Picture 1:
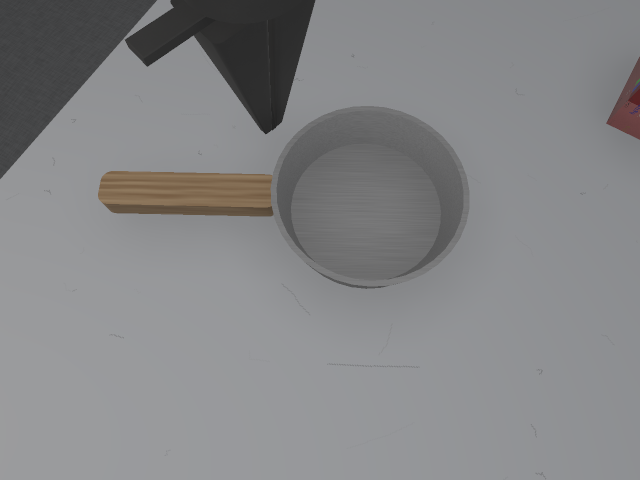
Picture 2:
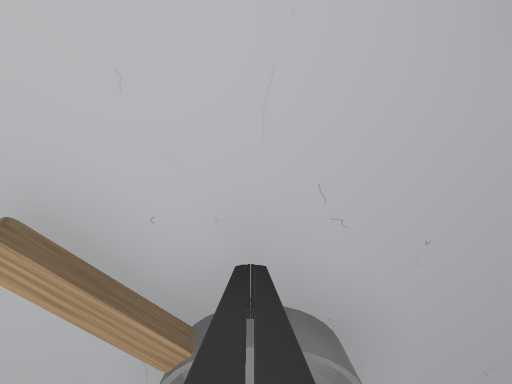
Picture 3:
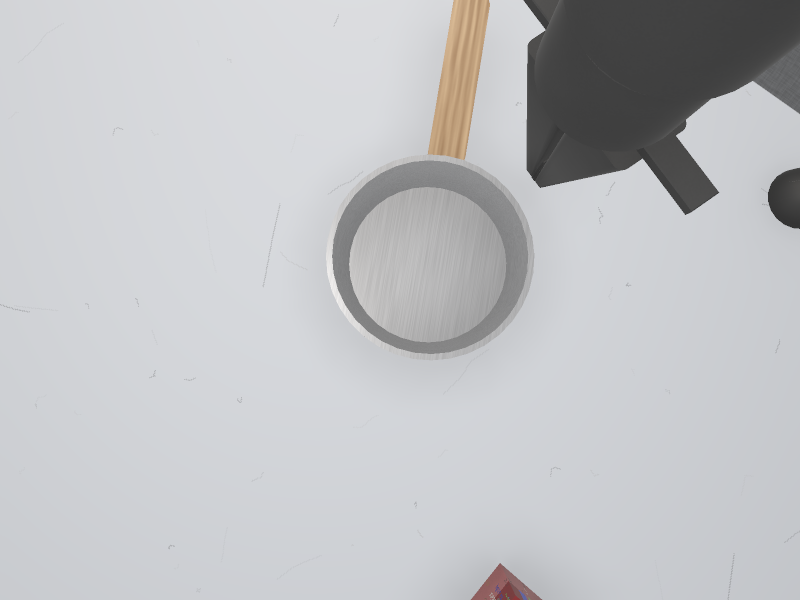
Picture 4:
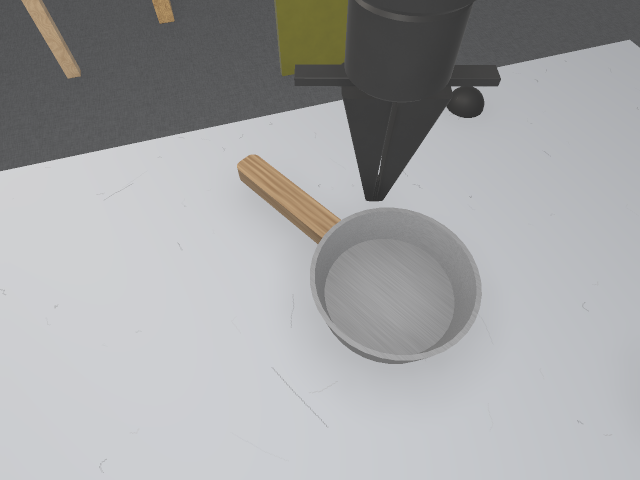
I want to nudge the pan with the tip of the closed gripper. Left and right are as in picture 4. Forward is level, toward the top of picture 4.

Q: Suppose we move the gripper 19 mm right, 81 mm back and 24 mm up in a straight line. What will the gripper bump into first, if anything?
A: The pan
